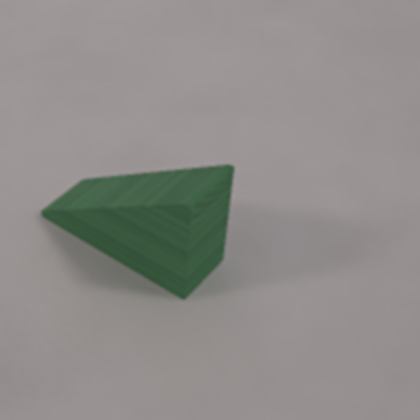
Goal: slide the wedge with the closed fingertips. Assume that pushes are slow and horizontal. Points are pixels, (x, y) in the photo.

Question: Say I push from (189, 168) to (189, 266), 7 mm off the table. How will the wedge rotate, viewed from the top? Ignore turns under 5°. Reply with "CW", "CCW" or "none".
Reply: CW
